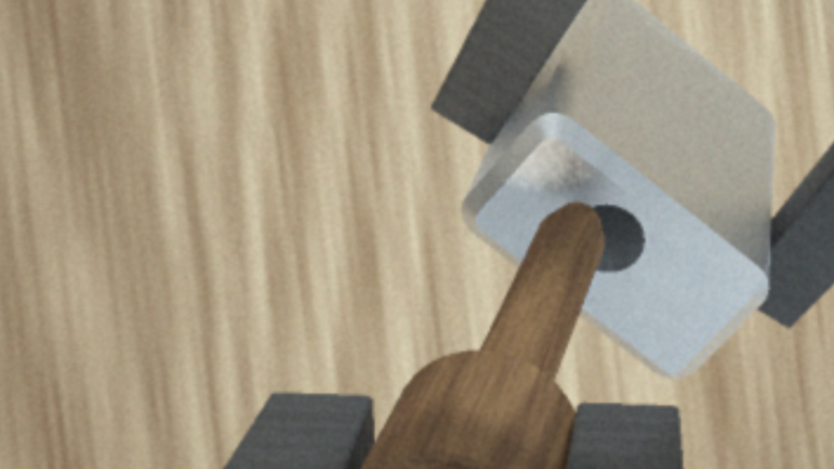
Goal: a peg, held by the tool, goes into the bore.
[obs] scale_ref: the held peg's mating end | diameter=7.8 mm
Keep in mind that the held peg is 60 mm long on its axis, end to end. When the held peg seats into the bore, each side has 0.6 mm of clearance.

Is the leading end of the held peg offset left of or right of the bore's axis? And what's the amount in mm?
left, 3.8 mm

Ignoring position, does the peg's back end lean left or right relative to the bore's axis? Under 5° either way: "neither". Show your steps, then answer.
Leading end at (577, 222)
30 mm back along its center line: (521, 354)
If it were straight, that would be at (538, 355)
The difference has a component of 16.4 px left
At about 10.22 px/mm, that's 16.4 / 10.22 = 1.6 mm
Its back end leans asin(1.6 / 30) = 3° that way, so its leading end points right
Answer: neither

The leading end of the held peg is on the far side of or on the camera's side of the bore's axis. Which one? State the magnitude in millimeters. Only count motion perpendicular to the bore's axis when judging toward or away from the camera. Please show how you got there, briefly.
Leading end at (577, 222), bore at (607, 238)
Gap along the axis ≈ 4.7 mm
Pushed straight in, it lands at (583, 205)
Its miss has a component of 26.1 px towards the camera
Scale that way ≈ 7.61 px/mm
Offset = 26.1 / 7.61 = 3.4 mm
Answer: camera's side, 3.4 mm

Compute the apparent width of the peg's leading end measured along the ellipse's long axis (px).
46 px

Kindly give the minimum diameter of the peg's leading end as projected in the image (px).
41 px

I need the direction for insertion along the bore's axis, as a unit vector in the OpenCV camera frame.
[0.04, -0.34, 0.94]

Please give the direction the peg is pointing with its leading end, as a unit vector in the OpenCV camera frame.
[0.10, -0.33, 0.94]

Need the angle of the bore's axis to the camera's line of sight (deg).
27°
